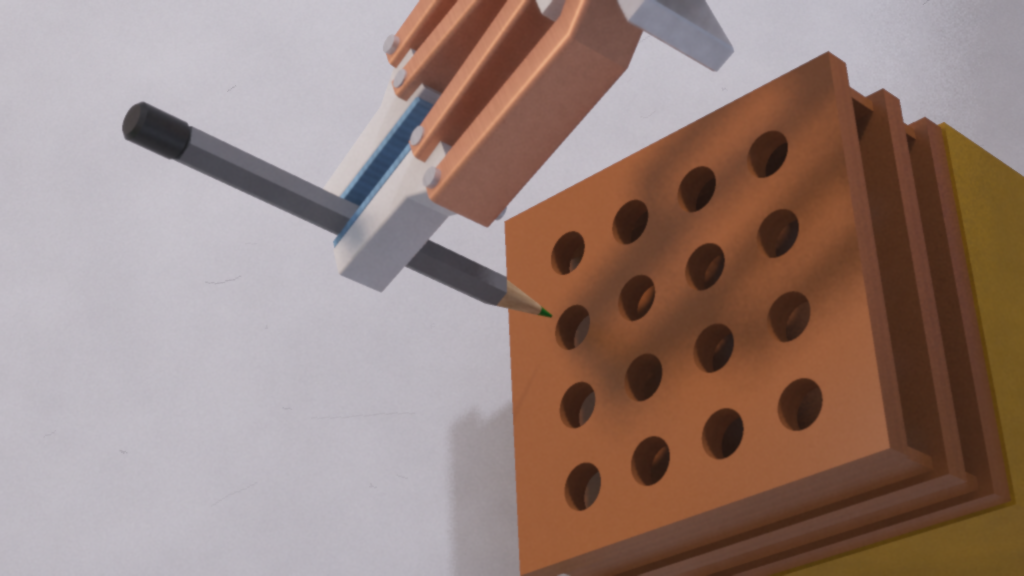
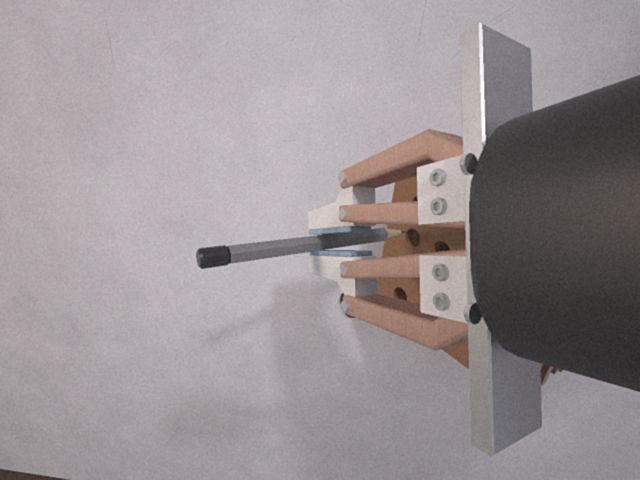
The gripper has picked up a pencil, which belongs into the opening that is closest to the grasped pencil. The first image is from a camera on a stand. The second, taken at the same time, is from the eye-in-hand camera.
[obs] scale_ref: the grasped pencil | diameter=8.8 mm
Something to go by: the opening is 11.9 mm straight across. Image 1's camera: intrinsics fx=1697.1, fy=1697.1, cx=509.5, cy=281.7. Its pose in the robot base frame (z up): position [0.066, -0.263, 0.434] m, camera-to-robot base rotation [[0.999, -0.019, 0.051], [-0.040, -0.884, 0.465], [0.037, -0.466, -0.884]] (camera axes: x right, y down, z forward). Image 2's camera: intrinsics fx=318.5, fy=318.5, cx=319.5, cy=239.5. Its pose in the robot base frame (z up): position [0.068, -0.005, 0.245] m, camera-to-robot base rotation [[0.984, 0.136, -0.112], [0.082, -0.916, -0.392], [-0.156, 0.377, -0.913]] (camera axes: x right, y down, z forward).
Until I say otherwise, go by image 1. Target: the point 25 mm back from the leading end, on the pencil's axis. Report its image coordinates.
(478, 281)

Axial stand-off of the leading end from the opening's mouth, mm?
4 mm

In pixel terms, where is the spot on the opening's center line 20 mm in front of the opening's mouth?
(516, 303)

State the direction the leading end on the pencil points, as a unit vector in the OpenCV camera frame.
[0.72, 0.34, 0.61]

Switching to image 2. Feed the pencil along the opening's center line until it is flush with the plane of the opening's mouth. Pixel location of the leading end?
(408, 230)

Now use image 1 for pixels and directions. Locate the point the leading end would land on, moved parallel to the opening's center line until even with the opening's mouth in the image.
(560, 320)

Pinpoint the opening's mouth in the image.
(572, 327)

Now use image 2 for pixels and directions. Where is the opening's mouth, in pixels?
(412, 237)

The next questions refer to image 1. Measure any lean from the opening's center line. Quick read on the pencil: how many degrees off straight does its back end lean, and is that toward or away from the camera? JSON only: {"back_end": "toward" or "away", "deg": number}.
{"back_end": "away", "deg": 2.8}

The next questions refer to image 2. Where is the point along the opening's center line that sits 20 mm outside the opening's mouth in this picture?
(389, 243)

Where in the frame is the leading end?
(405, 231)

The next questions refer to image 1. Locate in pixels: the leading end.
(551, 316)

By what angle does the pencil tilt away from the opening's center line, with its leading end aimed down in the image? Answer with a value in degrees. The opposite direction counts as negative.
1.5

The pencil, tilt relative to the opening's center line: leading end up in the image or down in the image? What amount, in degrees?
1.5° down

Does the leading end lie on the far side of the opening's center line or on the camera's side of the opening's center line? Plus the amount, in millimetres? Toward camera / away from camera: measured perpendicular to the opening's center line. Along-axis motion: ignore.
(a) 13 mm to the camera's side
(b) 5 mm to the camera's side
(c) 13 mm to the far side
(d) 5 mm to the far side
d

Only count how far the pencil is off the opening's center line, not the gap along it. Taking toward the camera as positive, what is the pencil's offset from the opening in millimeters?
-5 mm
